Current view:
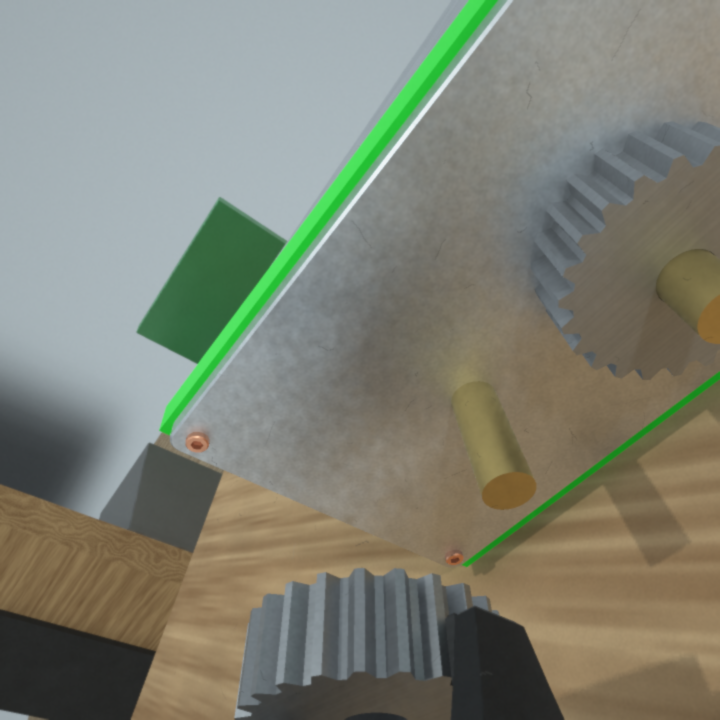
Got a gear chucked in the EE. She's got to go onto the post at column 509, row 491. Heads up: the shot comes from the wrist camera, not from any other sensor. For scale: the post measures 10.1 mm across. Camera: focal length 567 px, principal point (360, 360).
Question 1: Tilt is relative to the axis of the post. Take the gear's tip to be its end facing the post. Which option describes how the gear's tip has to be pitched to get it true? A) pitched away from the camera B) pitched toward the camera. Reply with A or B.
A
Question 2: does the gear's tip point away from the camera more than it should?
no
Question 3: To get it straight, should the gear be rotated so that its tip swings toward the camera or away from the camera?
Away from the camera
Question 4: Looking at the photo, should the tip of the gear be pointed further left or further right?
It should be pointed further left.
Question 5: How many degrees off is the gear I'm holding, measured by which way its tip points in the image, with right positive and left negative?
6°
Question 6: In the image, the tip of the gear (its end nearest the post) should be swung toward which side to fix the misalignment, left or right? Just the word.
left
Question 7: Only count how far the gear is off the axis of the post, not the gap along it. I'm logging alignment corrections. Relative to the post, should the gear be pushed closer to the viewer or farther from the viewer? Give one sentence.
It should be pushed closer to the viewer.
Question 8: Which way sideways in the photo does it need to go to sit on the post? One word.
right
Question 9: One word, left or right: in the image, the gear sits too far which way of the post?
left
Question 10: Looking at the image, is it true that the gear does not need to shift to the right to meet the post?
No
